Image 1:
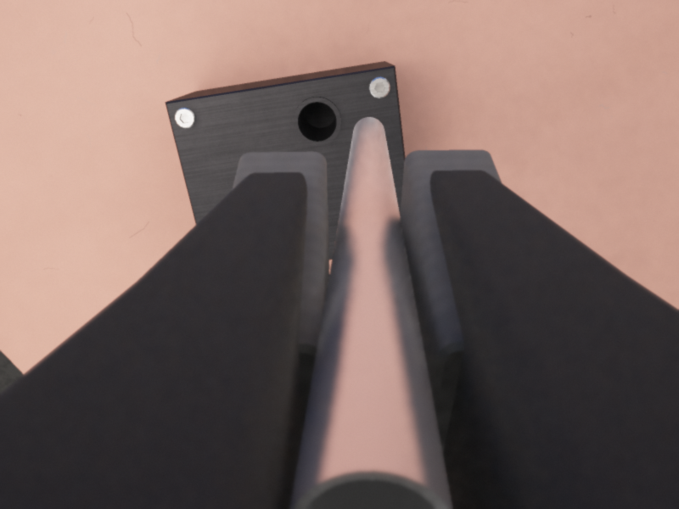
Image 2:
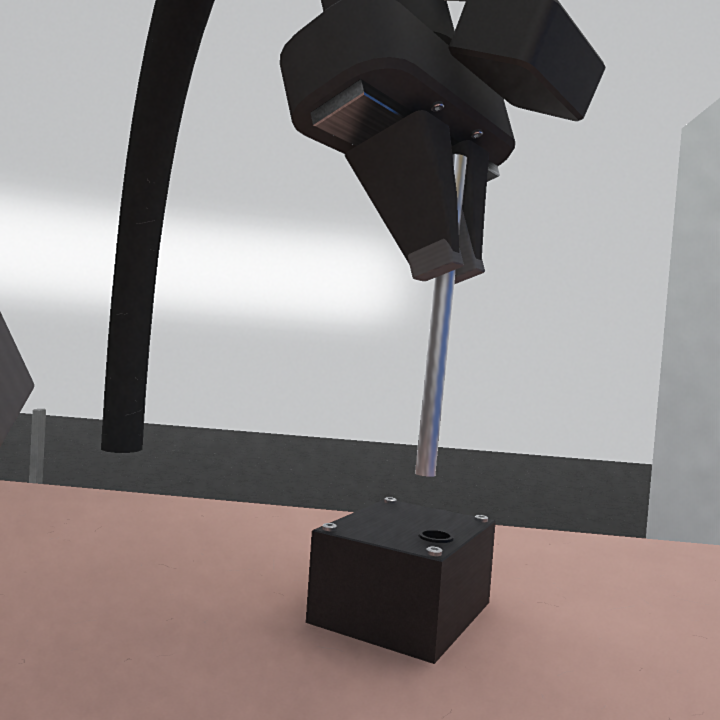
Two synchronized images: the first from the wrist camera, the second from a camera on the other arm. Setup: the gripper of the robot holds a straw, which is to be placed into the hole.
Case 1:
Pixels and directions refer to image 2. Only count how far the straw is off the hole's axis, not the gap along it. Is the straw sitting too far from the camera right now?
No
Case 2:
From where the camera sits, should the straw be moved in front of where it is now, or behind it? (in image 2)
behind
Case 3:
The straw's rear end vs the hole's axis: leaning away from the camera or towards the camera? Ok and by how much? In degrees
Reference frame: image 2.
2 degrees away
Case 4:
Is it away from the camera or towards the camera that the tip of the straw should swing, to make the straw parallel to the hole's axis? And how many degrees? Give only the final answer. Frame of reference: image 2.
2 degrees away
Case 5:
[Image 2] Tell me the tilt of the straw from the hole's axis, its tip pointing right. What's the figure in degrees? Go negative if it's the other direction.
-1
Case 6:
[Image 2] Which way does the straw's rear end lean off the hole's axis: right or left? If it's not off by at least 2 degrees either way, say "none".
none
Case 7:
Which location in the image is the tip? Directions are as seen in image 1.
(368, 133)
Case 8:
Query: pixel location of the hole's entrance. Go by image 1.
(317, 121)
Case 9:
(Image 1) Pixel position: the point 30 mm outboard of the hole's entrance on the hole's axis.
(313, 137)
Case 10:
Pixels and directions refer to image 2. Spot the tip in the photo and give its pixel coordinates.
(425, 474)
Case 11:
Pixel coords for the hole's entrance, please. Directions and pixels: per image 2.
(436, 534)
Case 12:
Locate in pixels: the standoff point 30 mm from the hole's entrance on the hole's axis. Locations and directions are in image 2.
(441, 465)
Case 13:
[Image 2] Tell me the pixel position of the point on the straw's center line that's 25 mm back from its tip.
(431, 413)
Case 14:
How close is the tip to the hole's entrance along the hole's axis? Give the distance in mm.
28.0 mm
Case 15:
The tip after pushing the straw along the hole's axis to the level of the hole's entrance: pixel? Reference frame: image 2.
(420, 542)
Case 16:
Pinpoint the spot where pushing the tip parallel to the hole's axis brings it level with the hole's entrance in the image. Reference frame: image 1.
(364, 119)
